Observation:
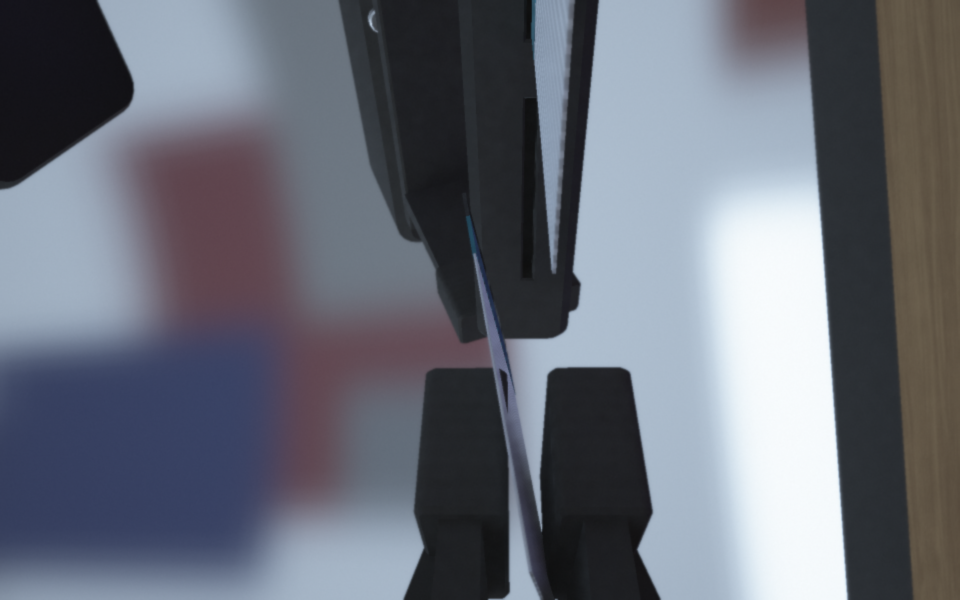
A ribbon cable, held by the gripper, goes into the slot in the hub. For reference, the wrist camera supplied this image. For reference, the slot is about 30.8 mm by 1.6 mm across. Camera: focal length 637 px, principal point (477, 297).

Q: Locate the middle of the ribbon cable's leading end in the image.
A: (486, 275)

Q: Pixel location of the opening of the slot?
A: (529, 200)

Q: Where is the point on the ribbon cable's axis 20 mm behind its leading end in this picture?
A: (510, 403)

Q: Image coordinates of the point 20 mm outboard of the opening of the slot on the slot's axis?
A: (535, 304)

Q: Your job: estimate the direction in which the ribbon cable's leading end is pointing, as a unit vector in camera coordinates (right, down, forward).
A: [-0.13, -0.75, 0.65]

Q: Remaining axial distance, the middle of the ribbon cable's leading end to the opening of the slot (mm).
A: 10 mm

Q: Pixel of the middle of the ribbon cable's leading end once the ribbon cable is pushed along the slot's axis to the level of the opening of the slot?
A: (487, 226)

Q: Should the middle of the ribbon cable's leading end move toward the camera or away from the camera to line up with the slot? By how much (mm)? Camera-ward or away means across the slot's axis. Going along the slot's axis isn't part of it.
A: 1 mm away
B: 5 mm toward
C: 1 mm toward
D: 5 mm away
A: B

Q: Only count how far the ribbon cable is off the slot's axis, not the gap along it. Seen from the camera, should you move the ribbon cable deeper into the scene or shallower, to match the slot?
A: Shallower

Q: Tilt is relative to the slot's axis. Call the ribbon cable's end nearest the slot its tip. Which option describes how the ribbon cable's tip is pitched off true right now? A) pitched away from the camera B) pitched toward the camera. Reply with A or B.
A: B

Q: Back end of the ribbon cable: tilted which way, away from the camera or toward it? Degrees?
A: Away from the camera, 3°

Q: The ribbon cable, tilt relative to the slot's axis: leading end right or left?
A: Left

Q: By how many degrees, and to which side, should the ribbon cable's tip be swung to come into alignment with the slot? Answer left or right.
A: 8 degrees, right

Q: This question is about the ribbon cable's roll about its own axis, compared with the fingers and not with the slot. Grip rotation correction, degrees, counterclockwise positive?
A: -8°

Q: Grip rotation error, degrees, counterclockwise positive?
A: +8°

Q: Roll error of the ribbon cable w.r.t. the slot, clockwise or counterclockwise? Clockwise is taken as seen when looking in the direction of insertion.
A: Counterclockwise

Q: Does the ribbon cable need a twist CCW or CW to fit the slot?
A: It needs a 9° twist CW.

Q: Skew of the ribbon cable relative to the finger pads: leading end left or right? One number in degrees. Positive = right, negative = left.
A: -9
